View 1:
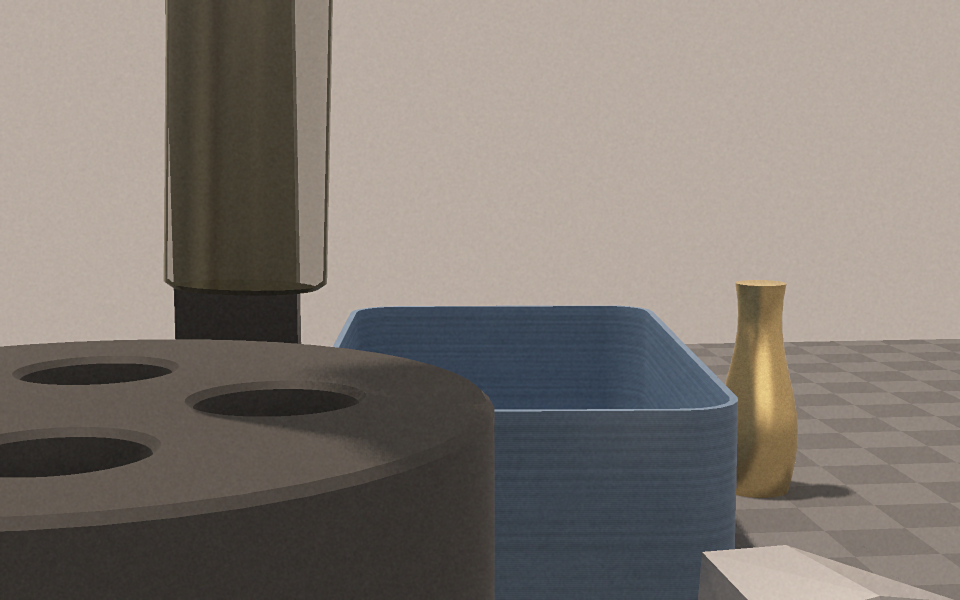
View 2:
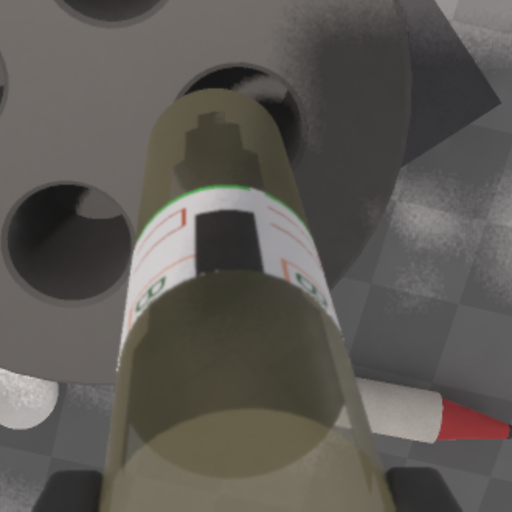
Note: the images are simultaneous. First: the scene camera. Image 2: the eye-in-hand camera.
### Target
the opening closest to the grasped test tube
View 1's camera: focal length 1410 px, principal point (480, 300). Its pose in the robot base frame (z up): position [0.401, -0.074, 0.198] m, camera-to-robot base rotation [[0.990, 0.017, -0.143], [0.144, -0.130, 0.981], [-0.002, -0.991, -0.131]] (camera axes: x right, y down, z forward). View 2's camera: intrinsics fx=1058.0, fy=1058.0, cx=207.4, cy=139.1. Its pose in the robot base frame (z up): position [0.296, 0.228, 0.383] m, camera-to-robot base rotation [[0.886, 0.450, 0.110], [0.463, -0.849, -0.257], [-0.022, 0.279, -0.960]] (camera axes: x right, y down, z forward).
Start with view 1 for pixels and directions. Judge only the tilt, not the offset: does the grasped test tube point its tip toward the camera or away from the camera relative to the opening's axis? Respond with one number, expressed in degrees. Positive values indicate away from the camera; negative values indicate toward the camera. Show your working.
If it were straight, the grasped test tube would be seen about 83° from end-on
It's seen about 84° from end-on
Its tail end leans 84 - 83 = 1° away from the camera, so its tip points toward the camera
=> -1
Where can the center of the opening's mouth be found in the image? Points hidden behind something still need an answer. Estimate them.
(276, 397)
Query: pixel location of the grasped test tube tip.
(246, 287)
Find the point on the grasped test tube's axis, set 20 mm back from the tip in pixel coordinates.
(247, 175)
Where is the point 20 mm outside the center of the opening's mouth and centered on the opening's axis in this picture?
(274, 288)
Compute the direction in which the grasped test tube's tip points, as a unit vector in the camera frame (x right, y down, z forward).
[-0.03, 0.99, 0.12]
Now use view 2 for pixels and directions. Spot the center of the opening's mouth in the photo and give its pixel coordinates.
(237, 131)
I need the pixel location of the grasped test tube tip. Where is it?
(215, 153)
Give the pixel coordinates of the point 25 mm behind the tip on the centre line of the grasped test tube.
(218, 191)
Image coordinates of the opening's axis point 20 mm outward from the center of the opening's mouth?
(238, 157)
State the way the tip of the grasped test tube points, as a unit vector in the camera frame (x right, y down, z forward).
[-0.02, -0.28, 0.96]
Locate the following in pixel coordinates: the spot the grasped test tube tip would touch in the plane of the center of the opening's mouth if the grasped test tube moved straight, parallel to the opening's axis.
(216, 127)
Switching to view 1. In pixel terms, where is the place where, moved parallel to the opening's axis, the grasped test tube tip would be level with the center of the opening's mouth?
(248, 398)
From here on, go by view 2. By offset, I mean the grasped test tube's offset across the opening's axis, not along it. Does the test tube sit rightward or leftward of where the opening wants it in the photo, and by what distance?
Leftward, 4.9 mm
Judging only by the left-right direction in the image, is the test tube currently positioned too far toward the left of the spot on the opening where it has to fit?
Yes
